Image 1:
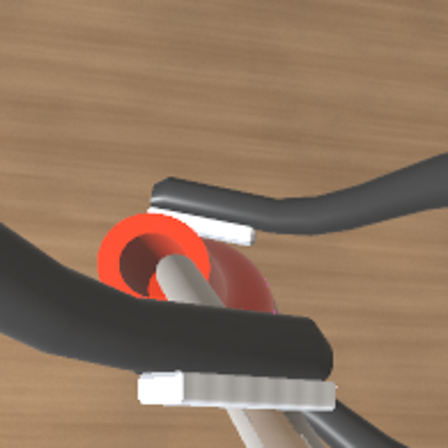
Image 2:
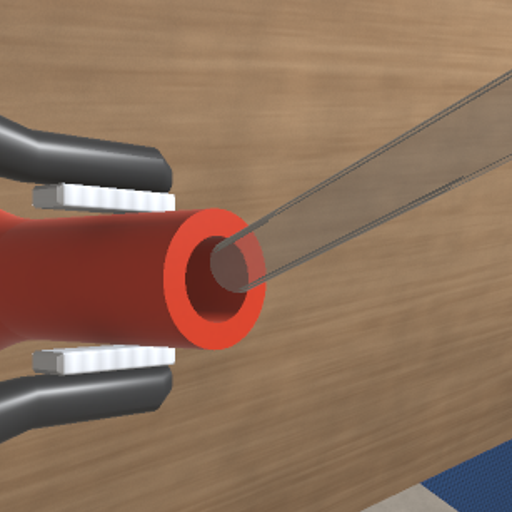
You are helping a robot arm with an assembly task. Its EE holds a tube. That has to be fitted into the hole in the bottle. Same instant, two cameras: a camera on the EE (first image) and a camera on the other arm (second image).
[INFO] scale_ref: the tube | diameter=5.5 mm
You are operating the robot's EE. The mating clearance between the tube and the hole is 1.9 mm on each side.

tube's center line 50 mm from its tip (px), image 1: (228, 356)
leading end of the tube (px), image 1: (176, 273)
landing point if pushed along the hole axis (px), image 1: (182, 279)
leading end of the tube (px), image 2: (234, 266)
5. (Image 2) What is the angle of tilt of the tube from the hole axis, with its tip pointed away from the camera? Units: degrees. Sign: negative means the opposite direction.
+15
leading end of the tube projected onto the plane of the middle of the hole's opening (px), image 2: (189, 266)
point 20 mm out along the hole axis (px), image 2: (367, 278)
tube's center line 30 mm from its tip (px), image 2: (429, 160)
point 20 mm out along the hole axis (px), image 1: (132, 243)
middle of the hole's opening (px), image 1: (154, 265)
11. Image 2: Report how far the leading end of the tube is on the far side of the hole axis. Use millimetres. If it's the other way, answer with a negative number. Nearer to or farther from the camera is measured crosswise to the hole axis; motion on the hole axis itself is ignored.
-4.1
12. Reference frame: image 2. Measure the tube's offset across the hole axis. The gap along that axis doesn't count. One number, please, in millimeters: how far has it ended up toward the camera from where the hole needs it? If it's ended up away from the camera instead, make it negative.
+4.1 mm
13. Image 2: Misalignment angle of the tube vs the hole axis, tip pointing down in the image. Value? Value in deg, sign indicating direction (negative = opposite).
+15
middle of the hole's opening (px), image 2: (218, 279)
